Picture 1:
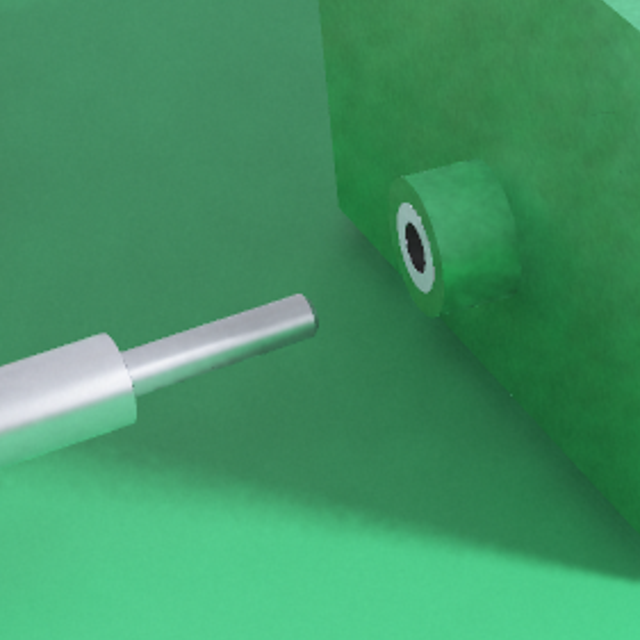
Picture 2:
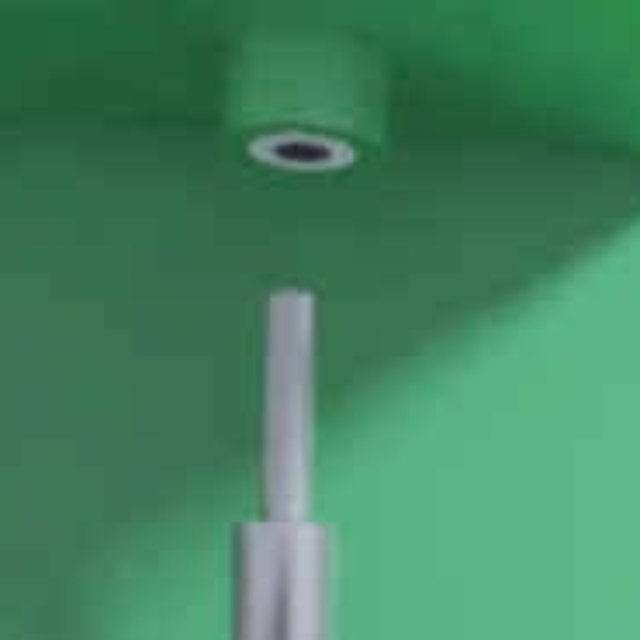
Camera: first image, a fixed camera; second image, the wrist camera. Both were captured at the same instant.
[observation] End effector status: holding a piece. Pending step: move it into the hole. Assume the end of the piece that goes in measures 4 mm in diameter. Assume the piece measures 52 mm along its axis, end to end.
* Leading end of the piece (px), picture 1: (312, 313)
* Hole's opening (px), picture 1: (415, 247)
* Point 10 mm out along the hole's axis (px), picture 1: (307, 275)
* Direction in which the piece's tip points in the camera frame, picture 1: [0.88, -0.30, 0.37]
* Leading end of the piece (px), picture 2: (291, 290)
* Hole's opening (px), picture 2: (302, 151)
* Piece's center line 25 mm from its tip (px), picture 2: (283, 621)
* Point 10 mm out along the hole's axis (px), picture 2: (292, 279)
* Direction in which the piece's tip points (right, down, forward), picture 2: [0.02, -1.00, 0.03]
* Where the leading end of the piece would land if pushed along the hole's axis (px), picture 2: (300, 167)
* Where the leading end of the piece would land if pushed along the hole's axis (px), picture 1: (418, 285)

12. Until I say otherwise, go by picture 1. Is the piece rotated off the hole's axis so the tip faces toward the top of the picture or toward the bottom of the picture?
Up

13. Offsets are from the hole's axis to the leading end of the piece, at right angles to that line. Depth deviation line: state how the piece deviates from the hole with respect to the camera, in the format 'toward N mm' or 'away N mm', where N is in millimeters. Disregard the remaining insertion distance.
away 2 mm

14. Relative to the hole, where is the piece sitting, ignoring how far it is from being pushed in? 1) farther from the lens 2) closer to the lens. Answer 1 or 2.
1

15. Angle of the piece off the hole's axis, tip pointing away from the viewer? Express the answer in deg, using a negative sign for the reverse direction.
+1

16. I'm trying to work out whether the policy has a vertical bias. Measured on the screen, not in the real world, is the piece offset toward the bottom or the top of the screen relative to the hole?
Bottom

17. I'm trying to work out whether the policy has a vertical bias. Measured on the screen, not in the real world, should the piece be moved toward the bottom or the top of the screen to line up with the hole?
Top
